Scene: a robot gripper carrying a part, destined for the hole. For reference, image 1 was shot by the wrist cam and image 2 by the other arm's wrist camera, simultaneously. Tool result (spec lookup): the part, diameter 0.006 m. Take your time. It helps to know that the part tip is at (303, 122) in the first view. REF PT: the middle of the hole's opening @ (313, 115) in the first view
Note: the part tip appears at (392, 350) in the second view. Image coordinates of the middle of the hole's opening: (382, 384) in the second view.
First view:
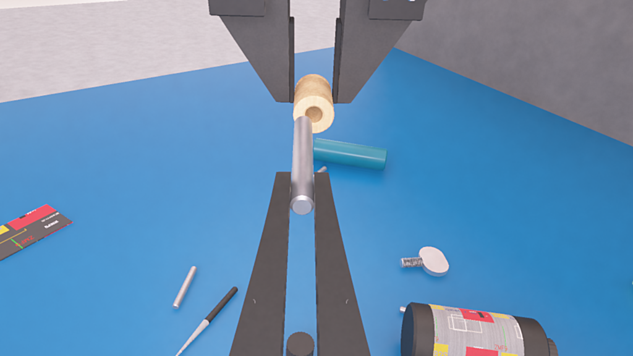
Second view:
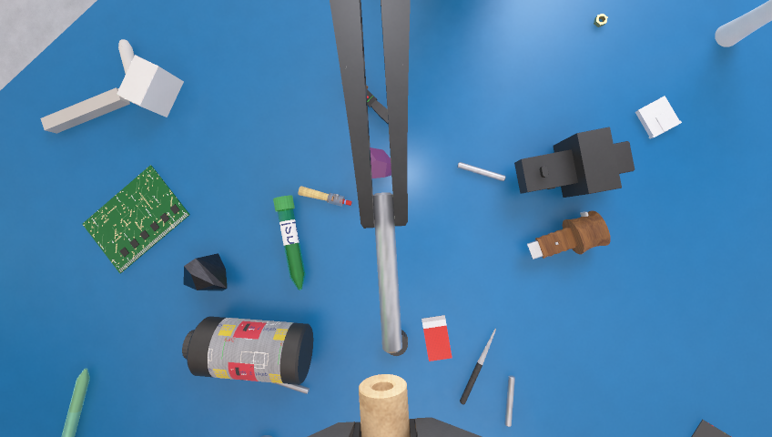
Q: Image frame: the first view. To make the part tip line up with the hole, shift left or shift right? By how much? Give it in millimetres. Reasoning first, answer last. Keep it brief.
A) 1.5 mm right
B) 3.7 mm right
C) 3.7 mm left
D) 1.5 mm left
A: Tip at (303, 122), hole at (313, 115)
Gap along the axis ≈ 11.4 mm
Pushed straight in, it lands at (303, 109)
Its miss has a component of 10.2 px left
Scale that way ≈ 2.77 px/mm
Offset = 10.2 / 2.77 = 3.7 mm
So: B
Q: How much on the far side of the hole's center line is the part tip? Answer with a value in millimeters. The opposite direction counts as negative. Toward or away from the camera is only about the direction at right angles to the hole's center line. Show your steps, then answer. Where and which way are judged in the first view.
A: The first view: tip at (303, 122), hole at (313, 115)
The second view: tip at (392, 350), hole at (382, 384)
Let g be the gap along the axis, d the offset away from the first view's camera, and s the offset to the right in the first view
s ≈ -3.7 mm
In the first view it looks 2.3 mm out along the axis: 0.42 g + 0.91 d + 0.02 s = 2.3
In the second view it looks 9.1 mm out along the axis: 0.9 g + 0.43 d + 0.01 s = 9.1
Solving: g = 11.4 mm, d = -2.7 mm
So: -2.7
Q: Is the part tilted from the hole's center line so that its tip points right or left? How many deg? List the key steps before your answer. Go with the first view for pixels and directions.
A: Tip at (303, 122)
30 mm back along its center line: (302, 170)
If it were straight, that would be at (302, 170)
The difference has a component of 0.1 px left
At about 3.58 px/mm, that's 0.1 / 3.58 = 0.0 mm
Its rear end leans asin(0.0 / 30) = 0° that way
So: 0°
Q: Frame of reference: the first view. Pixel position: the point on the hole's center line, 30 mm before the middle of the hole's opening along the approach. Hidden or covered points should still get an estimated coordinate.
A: (315, 157)
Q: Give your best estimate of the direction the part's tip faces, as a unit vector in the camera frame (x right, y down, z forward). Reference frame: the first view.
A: [-0.02, -0.55, 0.84]
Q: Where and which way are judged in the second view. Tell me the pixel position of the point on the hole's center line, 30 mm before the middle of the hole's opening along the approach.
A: (376, 287)
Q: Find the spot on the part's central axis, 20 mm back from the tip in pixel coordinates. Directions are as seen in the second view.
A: (388, 283)
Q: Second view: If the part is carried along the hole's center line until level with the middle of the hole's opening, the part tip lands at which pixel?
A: (394, 387)
